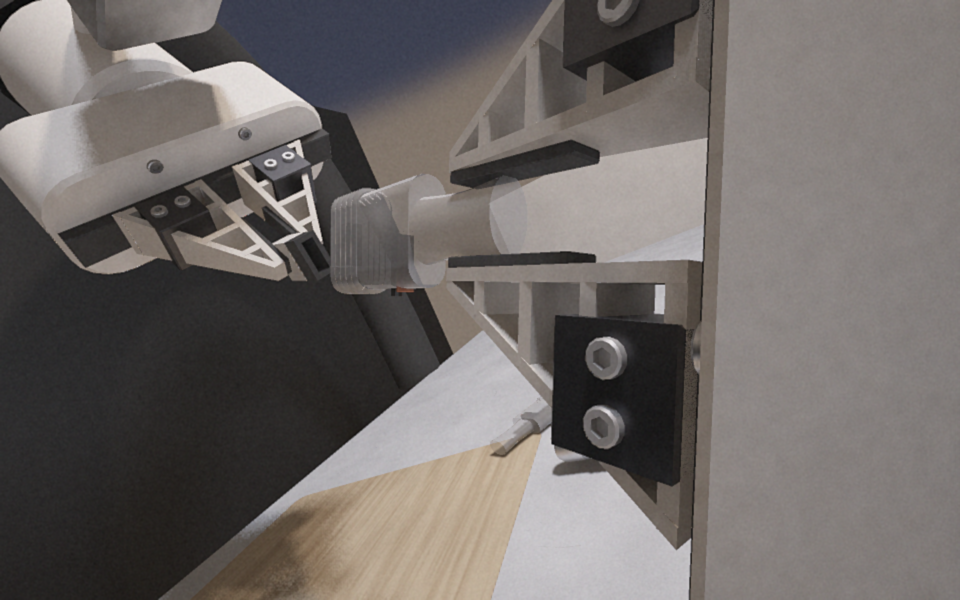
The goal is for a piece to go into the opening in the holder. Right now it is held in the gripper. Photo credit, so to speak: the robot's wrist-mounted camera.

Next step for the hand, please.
Roll the piece 33 degrees counterclockwise, as seen from its tail end. Shift the piece 0.2 cm toward the bottom of the picture and 0.3 cm to the far side. Then push it straight in.
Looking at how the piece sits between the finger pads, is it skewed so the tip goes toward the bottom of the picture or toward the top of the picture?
down
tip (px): (337, 247)
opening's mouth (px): (315, 255)
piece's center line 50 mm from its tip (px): (437, 229)
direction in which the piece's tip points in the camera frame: [-0.66, -0.01, 0.75]
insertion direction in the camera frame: [-0.67, -0.03, 0.74]
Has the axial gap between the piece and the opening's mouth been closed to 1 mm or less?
no
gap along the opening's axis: 2.4 cm
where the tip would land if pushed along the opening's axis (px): (306, 251)
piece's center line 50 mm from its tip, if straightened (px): (440, 234)
